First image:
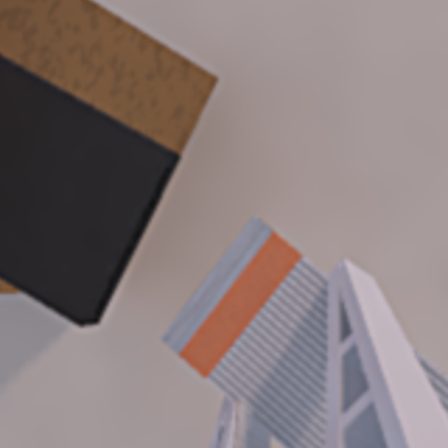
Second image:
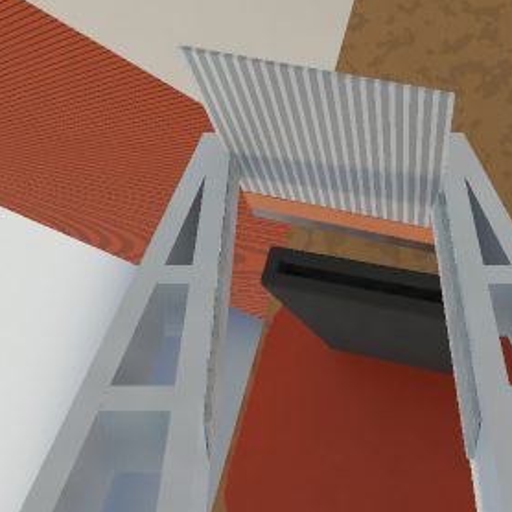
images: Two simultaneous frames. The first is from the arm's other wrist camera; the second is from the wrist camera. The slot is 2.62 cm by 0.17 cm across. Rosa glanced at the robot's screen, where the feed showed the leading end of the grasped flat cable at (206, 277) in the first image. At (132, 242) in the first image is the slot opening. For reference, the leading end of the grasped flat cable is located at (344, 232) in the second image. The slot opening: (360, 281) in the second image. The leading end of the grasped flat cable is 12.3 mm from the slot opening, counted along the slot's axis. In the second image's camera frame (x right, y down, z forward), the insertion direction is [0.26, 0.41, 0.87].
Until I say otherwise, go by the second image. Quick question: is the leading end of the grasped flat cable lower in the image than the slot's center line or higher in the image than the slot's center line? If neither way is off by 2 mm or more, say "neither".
higher
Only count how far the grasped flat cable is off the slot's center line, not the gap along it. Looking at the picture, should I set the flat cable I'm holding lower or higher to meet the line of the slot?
lower
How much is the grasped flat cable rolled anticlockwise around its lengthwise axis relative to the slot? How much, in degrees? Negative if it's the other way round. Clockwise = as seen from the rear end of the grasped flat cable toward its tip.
1
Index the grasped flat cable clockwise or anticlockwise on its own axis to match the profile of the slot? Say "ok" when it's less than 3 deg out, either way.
ok
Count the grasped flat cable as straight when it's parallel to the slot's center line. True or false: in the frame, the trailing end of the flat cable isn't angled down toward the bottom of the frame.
False
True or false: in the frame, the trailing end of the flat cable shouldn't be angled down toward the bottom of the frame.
True
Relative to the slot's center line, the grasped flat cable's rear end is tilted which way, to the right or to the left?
right
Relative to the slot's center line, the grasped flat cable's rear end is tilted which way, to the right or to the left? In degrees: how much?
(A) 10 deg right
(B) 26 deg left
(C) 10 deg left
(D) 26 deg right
A
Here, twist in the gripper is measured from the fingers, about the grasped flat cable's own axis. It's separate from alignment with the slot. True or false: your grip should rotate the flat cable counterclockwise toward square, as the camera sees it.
True
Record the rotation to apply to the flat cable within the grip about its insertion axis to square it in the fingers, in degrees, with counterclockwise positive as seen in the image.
+14°
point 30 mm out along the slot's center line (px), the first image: (296, 337)
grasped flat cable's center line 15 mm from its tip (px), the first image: (278, 339)
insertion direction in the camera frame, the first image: [-0.85, -0.50, 0.15]
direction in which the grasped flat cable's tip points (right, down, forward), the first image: [-0.76, -0.64, 0.12]
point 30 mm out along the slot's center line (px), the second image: (305, 208)
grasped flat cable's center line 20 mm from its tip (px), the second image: (333, 179)
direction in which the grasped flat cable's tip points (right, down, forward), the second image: [0.09, 0.38, 0.92]
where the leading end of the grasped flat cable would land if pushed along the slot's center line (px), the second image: (363, 260)
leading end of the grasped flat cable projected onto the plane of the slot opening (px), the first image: (142, 240)
